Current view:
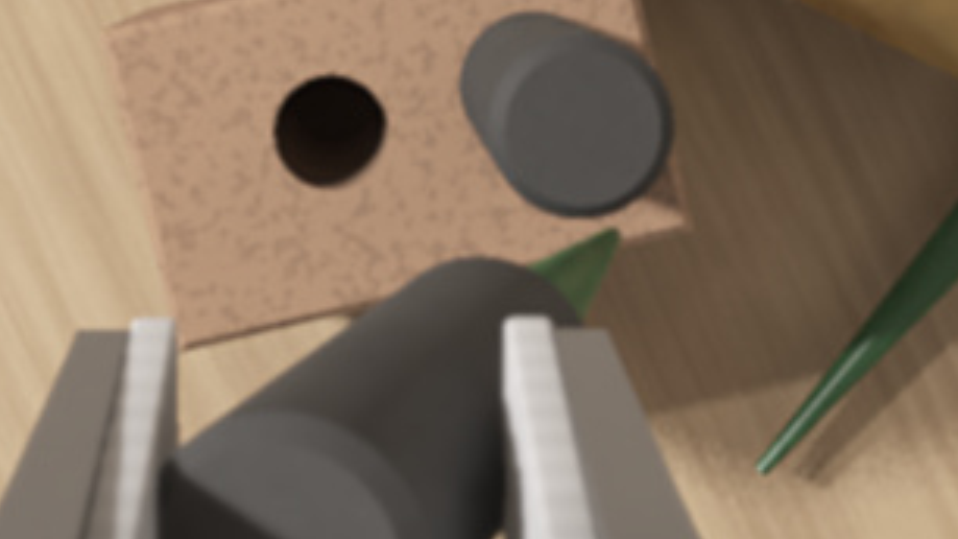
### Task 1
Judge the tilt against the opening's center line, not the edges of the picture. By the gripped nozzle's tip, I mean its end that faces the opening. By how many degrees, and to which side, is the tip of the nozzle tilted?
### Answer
14° to the right

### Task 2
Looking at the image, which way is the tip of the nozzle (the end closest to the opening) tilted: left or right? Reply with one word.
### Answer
right

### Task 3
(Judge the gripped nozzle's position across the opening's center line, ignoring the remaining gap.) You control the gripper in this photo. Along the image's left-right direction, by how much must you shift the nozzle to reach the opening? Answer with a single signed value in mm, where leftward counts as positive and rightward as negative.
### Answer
+21.0 mm

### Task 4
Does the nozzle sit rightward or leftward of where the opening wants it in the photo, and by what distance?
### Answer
Rightward, 21.0 mm

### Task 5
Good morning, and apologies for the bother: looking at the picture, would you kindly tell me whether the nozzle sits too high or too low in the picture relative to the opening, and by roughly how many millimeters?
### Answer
Too low, by 6.0 mm

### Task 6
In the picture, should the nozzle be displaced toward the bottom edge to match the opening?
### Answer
No

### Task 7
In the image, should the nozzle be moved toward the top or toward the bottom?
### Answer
Top
